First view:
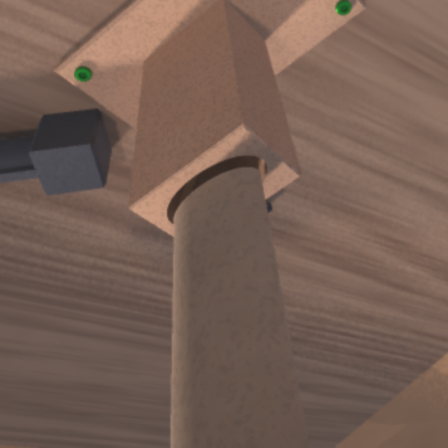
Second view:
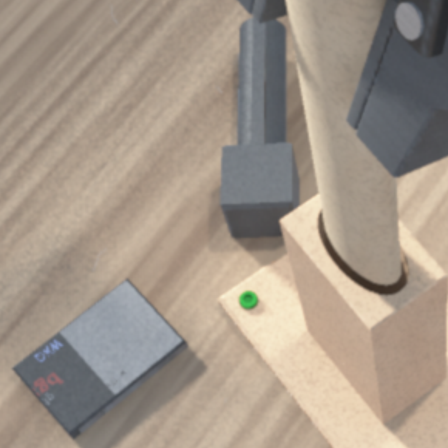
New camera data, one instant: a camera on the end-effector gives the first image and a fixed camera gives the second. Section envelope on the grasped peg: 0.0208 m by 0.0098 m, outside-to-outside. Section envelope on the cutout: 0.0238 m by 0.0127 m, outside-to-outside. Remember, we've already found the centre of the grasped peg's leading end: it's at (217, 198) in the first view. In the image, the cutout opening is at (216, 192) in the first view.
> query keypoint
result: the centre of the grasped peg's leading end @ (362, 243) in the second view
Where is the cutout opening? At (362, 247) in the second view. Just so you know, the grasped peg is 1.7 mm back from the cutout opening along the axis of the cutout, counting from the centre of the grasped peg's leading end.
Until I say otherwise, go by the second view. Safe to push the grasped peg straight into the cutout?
Yes. It's lined up and straight, so slide it straight in.

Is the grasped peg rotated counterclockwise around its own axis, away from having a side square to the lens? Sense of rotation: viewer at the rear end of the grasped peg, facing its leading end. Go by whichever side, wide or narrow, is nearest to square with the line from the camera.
yes

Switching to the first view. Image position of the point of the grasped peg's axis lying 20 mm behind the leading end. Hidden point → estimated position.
(223, 287)

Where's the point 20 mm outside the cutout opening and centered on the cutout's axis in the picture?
(223, 278)

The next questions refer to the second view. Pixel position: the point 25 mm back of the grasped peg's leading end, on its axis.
(354, 177)

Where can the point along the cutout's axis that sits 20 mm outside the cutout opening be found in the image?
(356, 196)

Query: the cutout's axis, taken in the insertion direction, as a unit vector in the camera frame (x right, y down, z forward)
[-0.01, 0.41, 0.91]

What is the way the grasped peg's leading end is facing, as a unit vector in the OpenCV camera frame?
[-0.01, 0.41, 0.91]

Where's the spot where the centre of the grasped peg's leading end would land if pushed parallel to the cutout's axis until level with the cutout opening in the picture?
(362, 247)

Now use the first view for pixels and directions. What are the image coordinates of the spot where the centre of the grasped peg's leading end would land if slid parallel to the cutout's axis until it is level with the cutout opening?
(216, 192)
